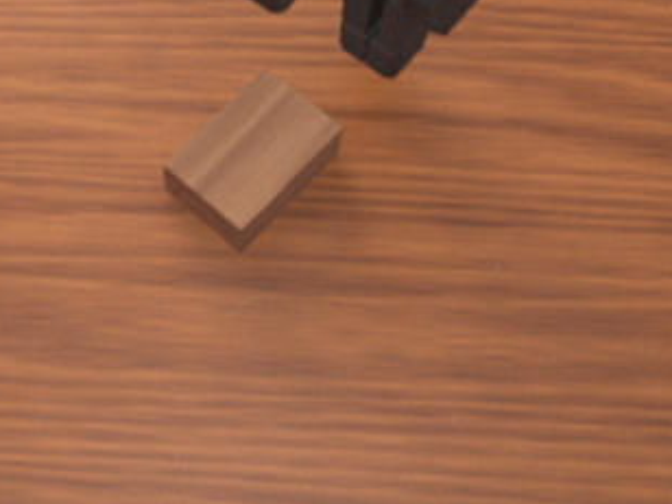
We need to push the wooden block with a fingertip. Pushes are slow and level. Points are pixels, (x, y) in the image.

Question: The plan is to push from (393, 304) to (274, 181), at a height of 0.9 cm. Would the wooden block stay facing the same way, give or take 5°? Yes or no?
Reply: Yes
